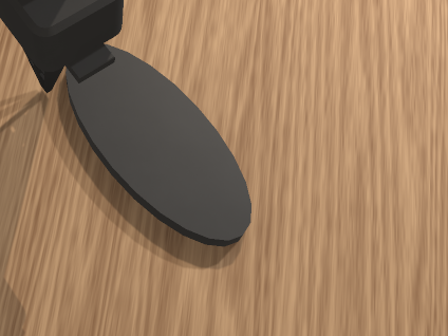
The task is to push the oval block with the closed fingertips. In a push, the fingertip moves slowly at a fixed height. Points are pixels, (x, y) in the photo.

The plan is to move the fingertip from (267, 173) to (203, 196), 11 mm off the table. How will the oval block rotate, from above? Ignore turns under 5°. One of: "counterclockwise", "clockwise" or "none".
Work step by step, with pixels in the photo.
In the photo, it goes mostly left.
The center of mass is at (154, 140).
The push's line passes below the center of mass.
Pushing left, below the center of mass, turns it clockwise.
Answer: clockwise
